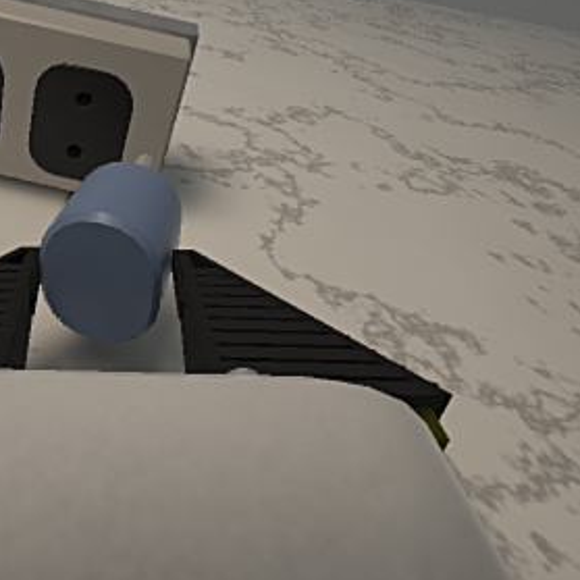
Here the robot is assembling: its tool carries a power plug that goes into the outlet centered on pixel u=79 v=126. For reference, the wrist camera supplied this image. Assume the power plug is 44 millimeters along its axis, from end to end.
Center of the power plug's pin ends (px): x=143, y=192
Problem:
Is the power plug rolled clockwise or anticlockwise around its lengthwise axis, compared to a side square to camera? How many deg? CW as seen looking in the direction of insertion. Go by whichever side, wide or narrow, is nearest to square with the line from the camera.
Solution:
Anticlockwise, 20 deg
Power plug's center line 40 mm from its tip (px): x=102, y=272
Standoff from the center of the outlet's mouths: 34 mm
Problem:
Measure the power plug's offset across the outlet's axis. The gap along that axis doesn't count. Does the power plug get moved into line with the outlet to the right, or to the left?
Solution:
left
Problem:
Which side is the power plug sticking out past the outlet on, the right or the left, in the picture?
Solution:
right
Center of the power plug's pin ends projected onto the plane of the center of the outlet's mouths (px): x=150, y=142
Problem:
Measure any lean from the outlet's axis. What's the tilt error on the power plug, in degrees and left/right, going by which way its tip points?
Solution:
9° right
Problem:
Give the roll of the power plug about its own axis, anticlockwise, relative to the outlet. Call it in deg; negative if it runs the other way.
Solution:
10
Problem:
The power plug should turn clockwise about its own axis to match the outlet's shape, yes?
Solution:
Yes
